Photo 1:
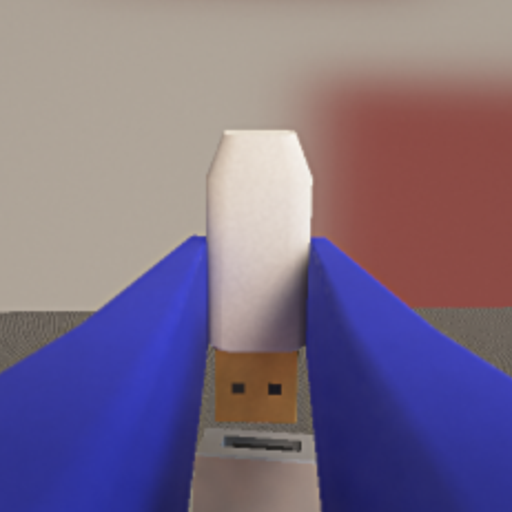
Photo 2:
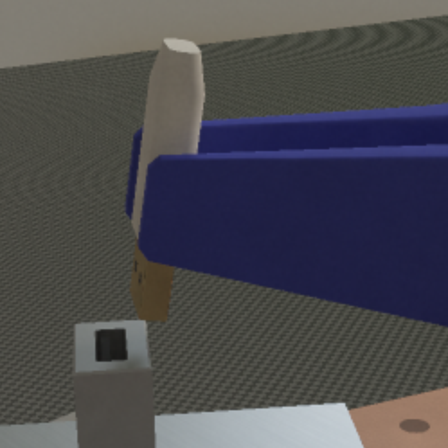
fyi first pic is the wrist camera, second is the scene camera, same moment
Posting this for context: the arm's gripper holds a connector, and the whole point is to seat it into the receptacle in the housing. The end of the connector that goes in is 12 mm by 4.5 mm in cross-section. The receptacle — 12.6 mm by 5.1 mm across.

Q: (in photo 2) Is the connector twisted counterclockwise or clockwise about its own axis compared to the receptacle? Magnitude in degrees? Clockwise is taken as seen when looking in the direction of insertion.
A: 5° counterclockwise
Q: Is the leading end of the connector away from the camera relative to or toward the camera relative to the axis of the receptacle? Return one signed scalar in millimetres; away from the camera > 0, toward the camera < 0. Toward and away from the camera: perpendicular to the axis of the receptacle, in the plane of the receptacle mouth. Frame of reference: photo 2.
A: -0.5
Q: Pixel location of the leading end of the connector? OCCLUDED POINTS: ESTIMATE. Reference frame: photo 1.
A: (255, 416)
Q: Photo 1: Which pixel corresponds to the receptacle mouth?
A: (261, 443)
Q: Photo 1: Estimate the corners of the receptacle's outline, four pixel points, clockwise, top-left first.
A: (224, 435), (302, 440), (301, 452), (220, 446)
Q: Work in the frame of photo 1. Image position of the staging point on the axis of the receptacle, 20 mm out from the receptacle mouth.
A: (266, 320)
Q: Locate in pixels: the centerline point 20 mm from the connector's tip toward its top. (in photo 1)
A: (257, 290)
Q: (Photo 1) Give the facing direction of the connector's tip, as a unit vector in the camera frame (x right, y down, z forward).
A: [0.00, 0.94, 0.34]
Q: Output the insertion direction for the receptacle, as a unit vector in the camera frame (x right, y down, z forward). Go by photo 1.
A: [-0.03, 0.98, 0.18]
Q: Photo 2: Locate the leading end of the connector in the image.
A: (147, 306)
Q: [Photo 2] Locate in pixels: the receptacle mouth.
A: (110, 344)
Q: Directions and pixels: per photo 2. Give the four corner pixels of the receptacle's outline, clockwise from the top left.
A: (94, 330), (125, 328), (128, 360), (95, 362)
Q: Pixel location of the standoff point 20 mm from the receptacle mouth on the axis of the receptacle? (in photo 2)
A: (103, 227)
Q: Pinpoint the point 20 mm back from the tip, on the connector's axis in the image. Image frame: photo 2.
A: (163, 187)
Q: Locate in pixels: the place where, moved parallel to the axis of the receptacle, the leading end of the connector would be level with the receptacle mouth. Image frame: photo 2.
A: (149, 343)
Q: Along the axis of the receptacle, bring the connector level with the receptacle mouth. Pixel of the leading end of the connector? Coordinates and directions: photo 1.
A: (254, 457)
